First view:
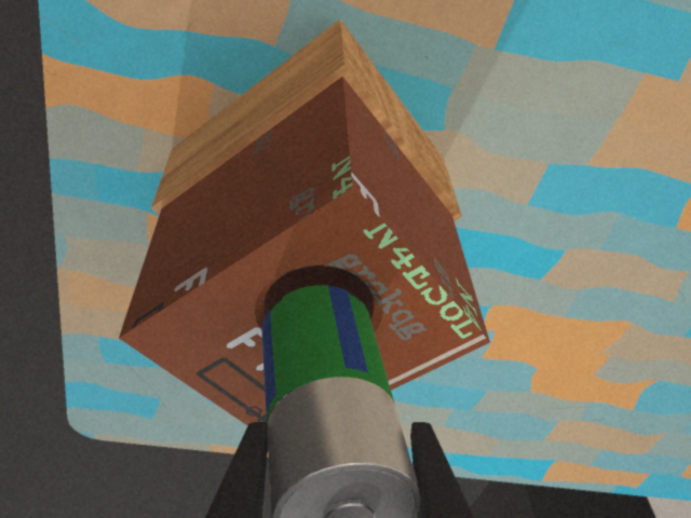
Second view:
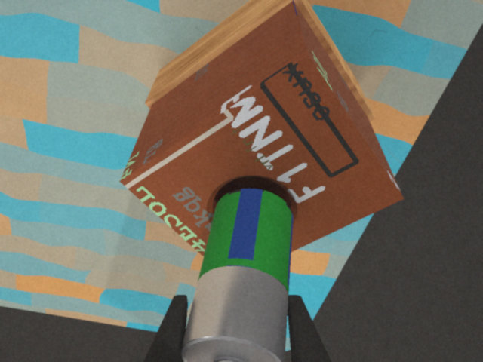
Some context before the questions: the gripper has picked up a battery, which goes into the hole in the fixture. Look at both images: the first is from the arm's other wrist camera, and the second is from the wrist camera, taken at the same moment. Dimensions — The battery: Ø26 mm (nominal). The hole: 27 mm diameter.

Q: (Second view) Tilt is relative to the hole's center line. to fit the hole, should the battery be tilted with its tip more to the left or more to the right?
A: left
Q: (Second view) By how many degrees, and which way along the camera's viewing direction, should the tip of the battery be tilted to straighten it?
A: 6° away from the camera
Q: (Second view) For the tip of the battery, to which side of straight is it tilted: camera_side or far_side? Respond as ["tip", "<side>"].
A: ["tip", "camera_side"]
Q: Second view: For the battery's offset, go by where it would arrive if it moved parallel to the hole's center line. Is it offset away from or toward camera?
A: Toward
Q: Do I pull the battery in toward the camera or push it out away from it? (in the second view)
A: Push it out away from the camera, 1.4 mm.
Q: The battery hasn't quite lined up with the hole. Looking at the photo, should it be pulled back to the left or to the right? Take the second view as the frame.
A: It should be pulled back to the left.
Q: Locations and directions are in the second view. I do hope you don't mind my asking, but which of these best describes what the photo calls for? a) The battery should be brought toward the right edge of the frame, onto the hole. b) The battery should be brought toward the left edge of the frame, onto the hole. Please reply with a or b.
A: b
